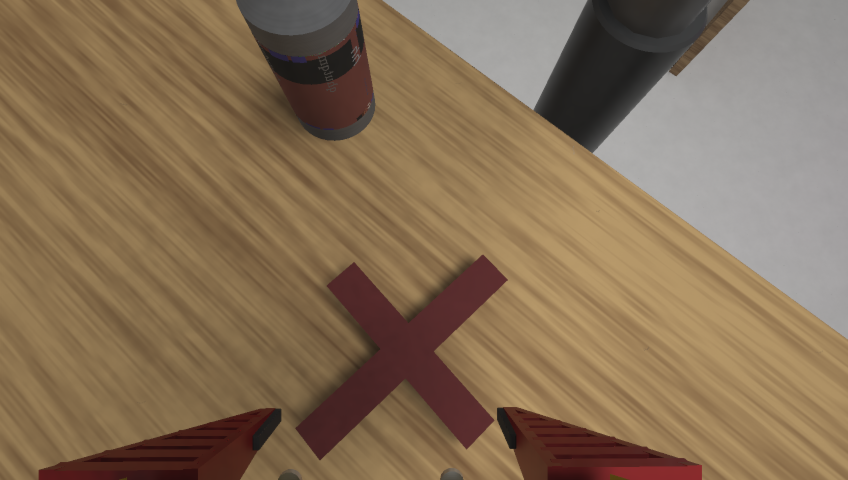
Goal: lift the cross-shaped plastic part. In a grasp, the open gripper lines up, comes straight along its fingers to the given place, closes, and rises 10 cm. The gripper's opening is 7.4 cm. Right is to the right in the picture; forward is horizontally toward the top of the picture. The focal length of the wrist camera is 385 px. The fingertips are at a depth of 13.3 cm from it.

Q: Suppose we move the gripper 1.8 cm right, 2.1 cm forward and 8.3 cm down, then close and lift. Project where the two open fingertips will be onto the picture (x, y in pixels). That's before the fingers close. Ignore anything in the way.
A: (368, 347) and (498, 347)

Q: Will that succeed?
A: No.

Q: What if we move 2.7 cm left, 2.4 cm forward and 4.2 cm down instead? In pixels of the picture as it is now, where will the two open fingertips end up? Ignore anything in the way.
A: (260, 341) and (419, 341)

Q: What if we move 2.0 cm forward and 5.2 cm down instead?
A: (322, 350) and (473, 350)

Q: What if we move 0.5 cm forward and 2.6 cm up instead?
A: (252, 412) and (513, 411)

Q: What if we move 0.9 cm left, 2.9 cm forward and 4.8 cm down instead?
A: (304, 331) and (456, 331)
